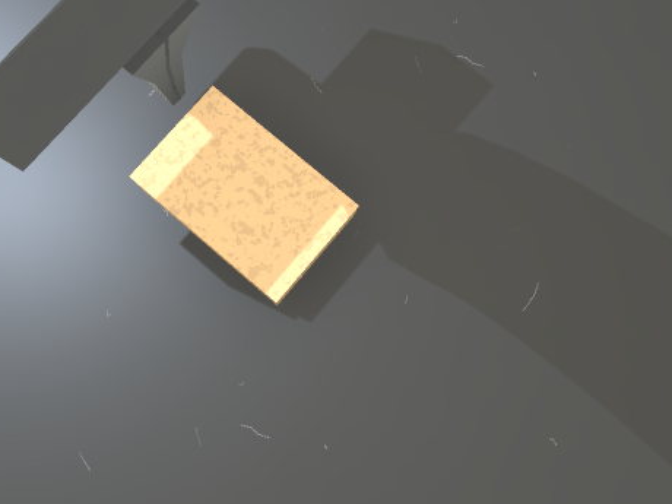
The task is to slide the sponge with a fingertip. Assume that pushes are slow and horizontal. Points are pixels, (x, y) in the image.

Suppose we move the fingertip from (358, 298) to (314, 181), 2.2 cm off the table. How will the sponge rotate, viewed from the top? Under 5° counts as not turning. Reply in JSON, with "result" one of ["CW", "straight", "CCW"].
{"result": "CCW"}
